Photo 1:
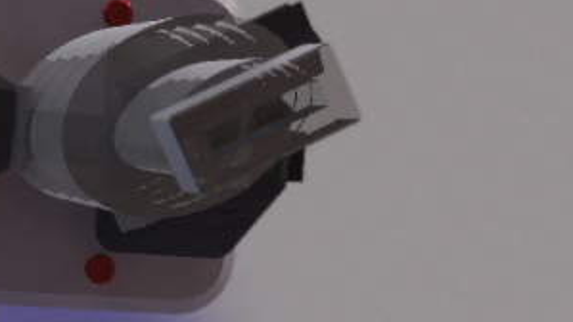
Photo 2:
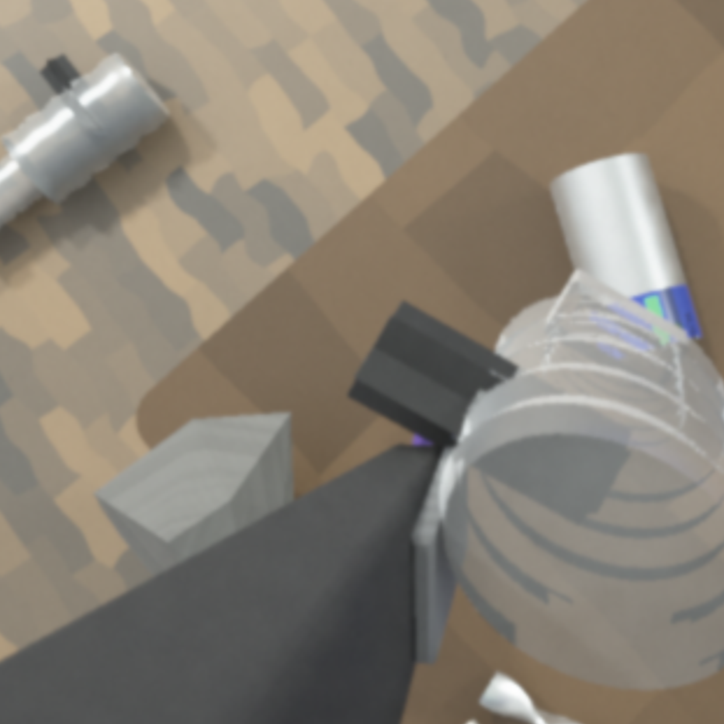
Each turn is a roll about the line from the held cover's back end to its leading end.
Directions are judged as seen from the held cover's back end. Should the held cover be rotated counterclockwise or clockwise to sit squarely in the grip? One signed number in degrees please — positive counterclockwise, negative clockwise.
+29.1

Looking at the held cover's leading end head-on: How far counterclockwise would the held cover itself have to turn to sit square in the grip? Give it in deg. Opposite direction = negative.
-29.1

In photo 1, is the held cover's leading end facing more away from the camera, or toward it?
toward

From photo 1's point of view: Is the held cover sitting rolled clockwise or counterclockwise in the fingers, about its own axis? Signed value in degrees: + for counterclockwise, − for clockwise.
+29.1

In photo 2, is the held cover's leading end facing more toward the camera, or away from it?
away
